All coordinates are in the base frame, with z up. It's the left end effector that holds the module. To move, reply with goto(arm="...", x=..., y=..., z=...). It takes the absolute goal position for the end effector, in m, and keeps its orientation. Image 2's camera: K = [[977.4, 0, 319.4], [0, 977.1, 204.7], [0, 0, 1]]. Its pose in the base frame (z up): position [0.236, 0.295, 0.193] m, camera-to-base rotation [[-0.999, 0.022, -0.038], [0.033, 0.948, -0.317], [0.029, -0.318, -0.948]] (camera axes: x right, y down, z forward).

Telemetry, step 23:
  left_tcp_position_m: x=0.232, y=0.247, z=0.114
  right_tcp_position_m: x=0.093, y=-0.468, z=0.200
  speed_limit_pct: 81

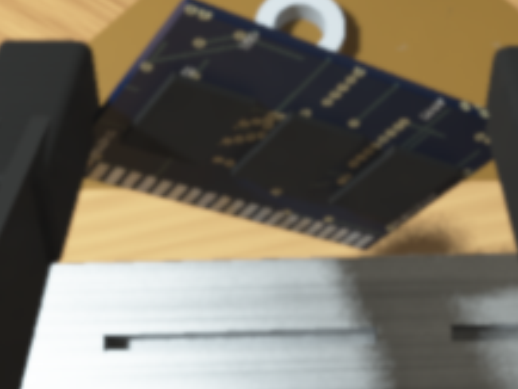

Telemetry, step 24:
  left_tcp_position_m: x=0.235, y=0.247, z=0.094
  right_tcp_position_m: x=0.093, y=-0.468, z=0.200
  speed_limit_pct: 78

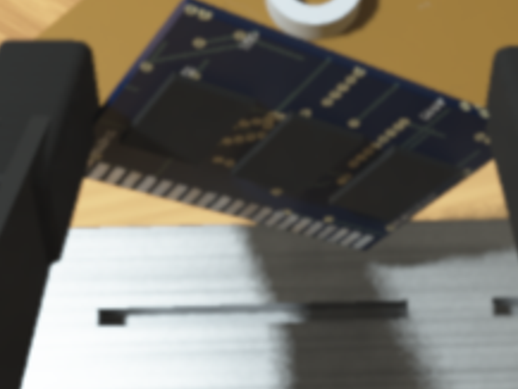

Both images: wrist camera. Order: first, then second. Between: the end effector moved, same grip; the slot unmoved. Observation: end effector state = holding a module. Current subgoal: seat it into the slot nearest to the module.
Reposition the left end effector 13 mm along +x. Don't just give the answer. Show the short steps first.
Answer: Now at x=0.235, y=0.247, z=0.094
Move by x=0.013, y=0.000, z=0.000
x: 0.235 + 0.013 = 0.248
y: 0.247 + 0.000 = 0.247
z: 0.094 + 0.000 = 0.094
So: goto(arm="left", x=0.248, y=0.247, z=0.094)

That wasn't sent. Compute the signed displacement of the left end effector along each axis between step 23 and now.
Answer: x=0.003, y=0.000, z=-0.020
